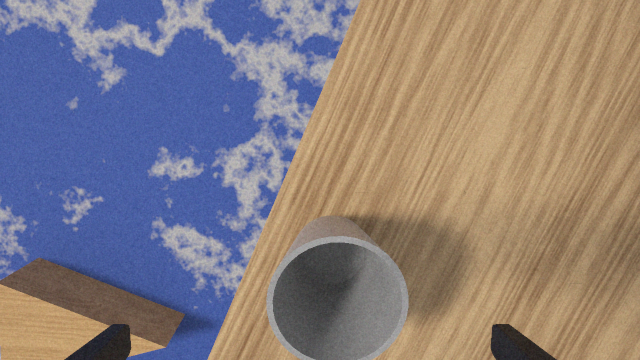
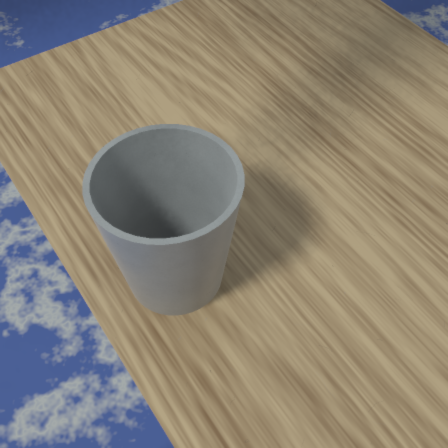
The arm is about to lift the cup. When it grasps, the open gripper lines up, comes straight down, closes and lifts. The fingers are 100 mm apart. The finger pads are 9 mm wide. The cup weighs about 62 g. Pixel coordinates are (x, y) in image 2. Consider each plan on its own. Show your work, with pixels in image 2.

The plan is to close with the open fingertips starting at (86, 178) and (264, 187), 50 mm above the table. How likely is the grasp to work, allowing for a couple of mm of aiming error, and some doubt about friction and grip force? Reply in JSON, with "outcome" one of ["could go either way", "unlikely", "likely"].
Way in: clear.
The fingers overlap it by 34 mm from their tips.
They meet a corner or a slope.
That's too steep for friction to hold.
Answer: {"outcome": "unlikely"}

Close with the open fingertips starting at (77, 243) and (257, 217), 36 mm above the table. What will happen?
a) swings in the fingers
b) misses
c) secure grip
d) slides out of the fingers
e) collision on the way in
Way in: clear.
The fingers overlap it by 48 mm from their tips.
Width at the pads: 77 mm
Once gripped, the pads press on it head-on.
Weight: about 62 g
Center of mass: (170, 234), 6 mm horizontally from the middle of where it's gripped
The pads can hold that.
Answer: c

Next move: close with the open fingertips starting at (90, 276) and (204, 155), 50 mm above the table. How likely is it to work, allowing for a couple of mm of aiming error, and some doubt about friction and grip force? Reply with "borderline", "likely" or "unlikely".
Way in: clear.
The fingers overlap it by 35 mm from their tips.
Width at the pads: 76 mm
Once gripped, the pads press on it about 10° from head-on.
Weight: about 62 g
Center of mass: (170, 234), 13 mm horizontally from the middle of where it's gripped
The pads can hold that.
Answer: likely
